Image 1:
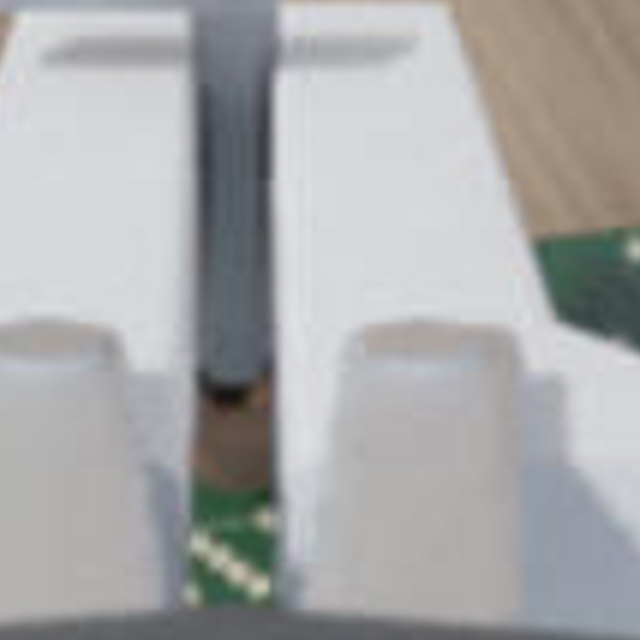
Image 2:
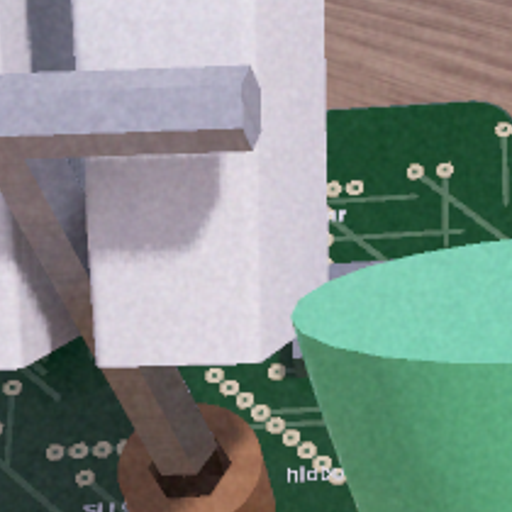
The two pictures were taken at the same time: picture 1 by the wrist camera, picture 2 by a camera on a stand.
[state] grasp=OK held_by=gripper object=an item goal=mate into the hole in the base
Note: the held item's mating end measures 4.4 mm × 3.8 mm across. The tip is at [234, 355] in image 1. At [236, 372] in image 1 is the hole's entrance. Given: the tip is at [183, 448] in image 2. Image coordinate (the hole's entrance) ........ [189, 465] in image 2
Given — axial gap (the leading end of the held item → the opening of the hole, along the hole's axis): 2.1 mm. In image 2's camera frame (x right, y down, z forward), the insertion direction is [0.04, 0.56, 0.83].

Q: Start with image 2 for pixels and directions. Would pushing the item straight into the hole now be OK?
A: No. Tilt the item's back end 6° right, pivoting on its tip. Turn it 5° counterclockwise, as seen from its back end. Then guide it straight in.
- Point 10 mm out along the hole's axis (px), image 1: [220, 290]
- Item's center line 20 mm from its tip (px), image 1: [234, 161]
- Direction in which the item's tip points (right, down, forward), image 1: [0.00, 0.56, 0.83]
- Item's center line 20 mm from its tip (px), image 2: [93, 283]
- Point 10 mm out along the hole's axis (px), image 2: [163, 379]
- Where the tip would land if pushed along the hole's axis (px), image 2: [188, 465]
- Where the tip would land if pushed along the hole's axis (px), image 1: [237, 372]
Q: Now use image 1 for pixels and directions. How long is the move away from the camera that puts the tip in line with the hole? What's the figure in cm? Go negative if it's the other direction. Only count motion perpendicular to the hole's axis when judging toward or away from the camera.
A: 0.00
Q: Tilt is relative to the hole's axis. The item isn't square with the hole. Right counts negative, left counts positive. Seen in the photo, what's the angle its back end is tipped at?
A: -5°
